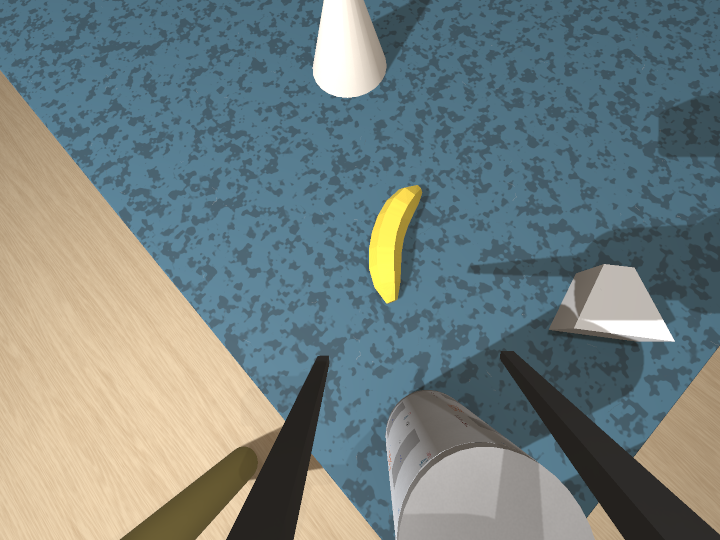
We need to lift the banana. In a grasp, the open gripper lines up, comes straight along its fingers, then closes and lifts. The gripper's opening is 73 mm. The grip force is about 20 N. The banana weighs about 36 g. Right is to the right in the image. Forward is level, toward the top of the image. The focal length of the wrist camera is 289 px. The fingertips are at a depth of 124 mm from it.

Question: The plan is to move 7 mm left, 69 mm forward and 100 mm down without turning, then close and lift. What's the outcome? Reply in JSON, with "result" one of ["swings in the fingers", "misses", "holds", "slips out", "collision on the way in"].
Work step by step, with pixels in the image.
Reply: Open fingertips: (341, 263) and (430, 259)
Their height above the table: 10 mm
Way in: clear.
The fingers overlap it by 14 mm from their tips.
Width at the pads: 25 mm
Once gripped, the pads press on it head-on.
Weight: about 36 g
Center of mass: (391, 236)
The pads can hold that.
Answer: {"result": "holds"}

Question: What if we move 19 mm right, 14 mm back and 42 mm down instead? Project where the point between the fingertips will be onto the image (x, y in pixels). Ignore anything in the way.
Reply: (440, 379)

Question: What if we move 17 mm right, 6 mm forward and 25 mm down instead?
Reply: (440, 341)
